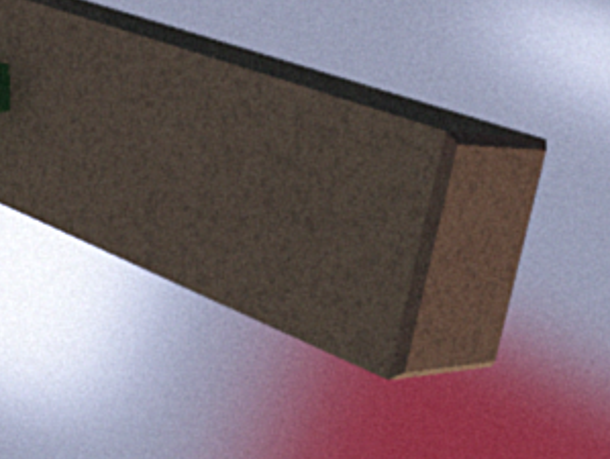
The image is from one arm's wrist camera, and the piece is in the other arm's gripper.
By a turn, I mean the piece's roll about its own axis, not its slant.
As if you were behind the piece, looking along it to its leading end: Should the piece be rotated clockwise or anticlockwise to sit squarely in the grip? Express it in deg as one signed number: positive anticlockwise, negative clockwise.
7
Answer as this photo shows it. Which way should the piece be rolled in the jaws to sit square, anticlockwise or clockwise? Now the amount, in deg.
clockwise, 7°
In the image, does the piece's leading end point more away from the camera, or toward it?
toward
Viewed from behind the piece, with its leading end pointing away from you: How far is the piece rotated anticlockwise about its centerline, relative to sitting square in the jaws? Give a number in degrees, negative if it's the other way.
-7
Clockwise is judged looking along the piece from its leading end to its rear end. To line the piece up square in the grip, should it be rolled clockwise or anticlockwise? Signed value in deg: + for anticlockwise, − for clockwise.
-7
